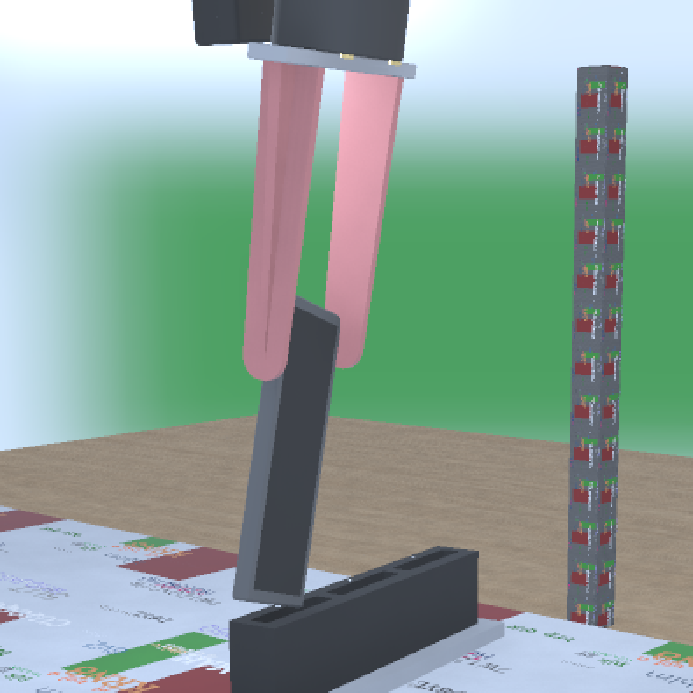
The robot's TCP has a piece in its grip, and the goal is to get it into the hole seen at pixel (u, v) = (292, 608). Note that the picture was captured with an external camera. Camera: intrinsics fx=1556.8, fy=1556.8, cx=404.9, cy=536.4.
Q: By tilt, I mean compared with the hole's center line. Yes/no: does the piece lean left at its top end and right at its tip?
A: no

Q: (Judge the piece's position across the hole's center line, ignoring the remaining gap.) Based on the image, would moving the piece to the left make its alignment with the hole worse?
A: Yes

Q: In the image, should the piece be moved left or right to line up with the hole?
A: Right

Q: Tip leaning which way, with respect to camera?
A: Toward the camera.

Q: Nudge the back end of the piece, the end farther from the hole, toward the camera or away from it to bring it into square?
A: Toward the camera

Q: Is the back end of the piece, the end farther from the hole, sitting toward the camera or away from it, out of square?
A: Away from it

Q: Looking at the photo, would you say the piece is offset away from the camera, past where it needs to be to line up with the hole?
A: No

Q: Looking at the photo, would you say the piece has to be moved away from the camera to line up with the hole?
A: Yes
